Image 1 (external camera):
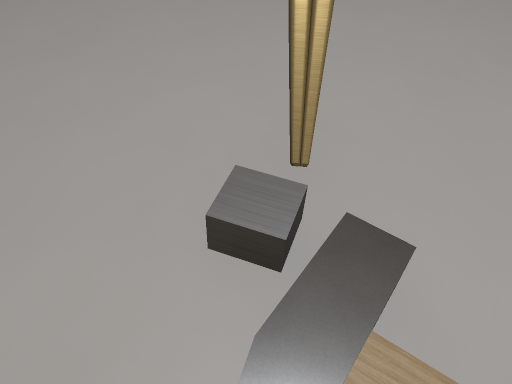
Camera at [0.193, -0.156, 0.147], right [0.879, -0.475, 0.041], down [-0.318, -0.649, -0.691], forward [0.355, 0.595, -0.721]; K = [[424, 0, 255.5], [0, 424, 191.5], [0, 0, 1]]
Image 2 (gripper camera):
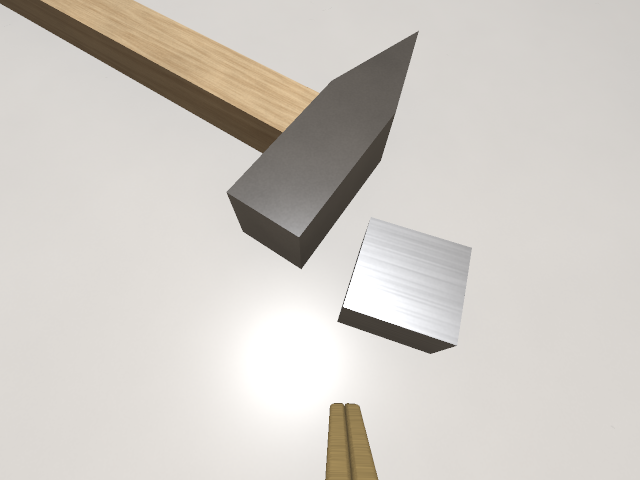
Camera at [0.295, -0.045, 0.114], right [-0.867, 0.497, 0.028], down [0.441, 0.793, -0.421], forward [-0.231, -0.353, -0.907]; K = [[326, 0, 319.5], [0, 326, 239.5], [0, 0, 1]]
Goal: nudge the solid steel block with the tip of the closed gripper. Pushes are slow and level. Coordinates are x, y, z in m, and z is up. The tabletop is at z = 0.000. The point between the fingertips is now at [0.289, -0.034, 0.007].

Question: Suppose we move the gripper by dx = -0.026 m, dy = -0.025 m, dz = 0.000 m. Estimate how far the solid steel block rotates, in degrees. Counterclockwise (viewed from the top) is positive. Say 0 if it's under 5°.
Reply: -18

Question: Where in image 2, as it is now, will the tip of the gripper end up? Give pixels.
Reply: [368, 297]

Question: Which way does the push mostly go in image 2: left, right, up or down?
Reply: up

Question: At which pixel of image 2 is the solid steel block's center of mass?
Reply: [401, 286]

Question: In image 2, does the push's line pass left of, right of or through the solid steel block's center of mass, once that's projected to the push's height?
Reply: Left of it

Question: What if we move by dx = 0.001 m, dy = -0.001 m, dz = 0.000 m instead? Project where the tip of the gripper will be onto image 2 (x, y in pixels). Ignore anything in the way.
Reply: [337, 412]
